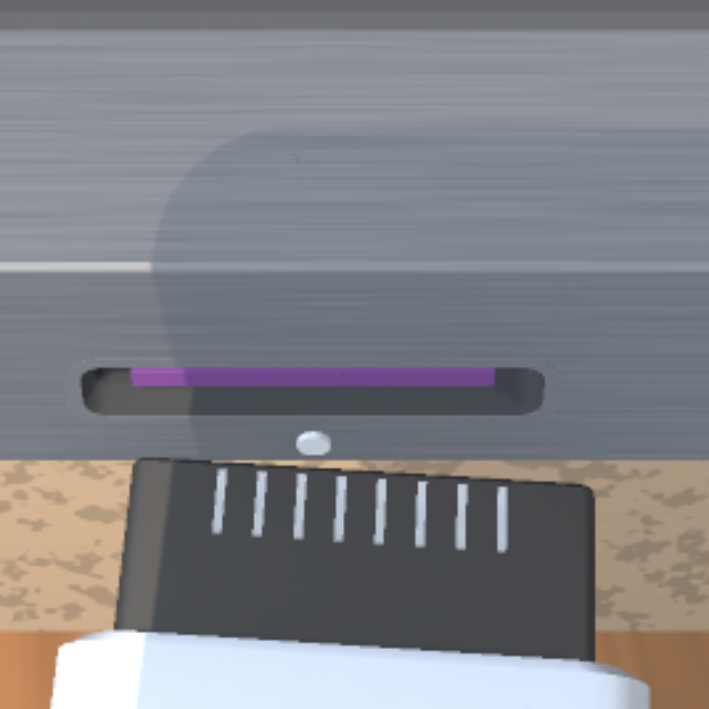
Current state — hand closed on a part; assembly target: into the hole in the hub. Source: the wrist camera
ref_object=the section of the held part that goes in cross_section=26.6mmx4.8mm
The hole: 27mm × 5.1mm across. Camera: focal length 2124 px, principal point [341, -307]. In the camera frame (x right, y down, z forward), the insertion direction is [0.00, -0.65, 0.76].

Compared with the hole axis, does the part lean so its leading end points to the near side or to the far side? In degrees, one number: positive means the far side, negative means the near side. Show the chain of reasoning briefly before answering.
If it were straight, the part would be seen about 61° from end-on
It's seen about 75° from end-on
Its tail end leans 75 - 61 = 14° to the far side, so its leading end points to the near side
=> -14
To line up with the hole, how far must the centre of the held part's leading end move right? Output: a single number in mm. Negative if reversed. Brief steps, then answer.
Leading end at [362, 480], hole at [312, 391]
Gap along the axis ≈ 3.8 mm
Pushed straight in, it lands at [362, 421]
Its miss has a component of 49.4 px right
Scale that way ≈ 16.99 px/mm
Offset = 49.4 / 16.99 = 2.9 mm
=> -2.9
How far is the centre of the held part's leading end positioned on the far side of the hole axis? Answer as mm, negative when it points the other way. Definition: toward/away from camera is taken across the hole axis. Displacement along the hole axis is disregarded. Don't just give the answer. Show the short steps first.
Leading end at [362, 480], hole at [312, 391]
Gap along the axis ≈ 3.8 mm
Pushed straight in, it lands at [362, 421]
Its miss has a component of 29.8 px to the far side
Scale that way ≈ 9.25 px/mm
Offset = 29.8 / 9.25 = 3.2 mm
=> +3.2
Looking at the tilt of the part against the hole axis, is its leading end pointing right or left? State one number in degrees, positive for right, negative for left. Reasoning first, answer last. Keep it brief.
Leading end at [362, 480]
10 mm back along its center line: [352, 666]
If it were straight, that would be at [364, 651]
The difference has a component of 11.2 px left
At about 18.23 px/mm, that's 11.2 / 18.23 = 0.6 mm
Its tail end leans asin(0.6 / 10) = 3° that way, so its leading end points right
=> +3
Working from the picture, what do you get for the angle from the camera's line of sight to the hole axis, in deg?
59°
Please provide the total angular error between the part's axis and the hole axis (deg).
15°
